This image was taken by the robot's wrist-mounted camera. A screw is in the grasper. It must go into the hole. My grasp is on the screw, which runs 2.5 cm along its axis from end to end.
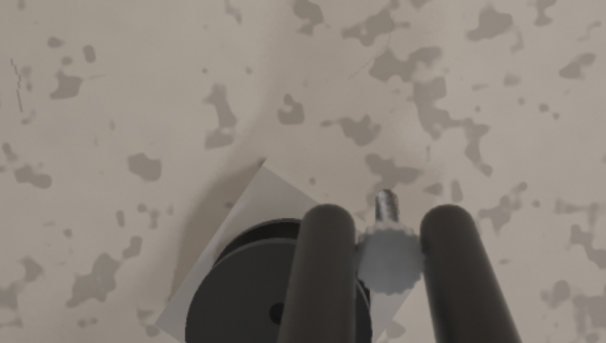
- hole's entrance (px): (280, 313)
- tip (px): (386, 199)
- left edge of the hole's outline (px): (269, 312)
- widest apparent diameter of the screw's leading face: 22 px
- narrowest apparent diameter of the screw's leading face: 21 px
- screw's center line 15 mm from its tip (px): (388, 233)
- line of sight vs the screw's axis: 19.4°
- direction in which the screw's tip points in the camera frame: [0.03, -0.14, 0.99]
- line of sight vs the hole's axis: 24.8°
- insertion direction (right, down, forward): [0.00, -0.04, 1.00]
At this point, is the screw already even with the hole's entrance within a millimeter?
no
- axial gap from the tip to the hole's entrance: 21 mm
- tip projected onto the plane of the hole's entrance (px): (381, 174)
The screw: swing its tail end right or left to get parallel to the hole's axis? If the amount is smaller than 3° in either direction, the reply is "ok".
ok
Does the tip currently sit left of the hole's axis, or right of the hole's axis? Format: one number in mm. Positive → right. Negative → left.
17
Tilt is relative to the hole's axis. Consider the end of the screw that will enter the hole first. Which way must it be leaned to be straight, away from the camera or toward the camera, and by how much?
Away from the camera, 5.7°
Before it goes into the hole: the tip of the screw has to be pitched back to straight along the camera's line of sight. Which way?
Away from the lens
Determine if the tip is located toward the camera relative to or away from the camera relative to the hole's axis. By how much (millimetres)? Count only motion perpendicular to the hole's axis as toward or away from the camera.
32 mm toward
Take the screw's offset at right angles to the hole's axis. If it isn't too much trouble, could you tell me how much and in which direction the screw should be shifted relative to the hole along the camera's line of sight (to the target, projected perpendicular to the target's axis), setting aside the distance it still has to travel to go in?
32 mm away from the camera
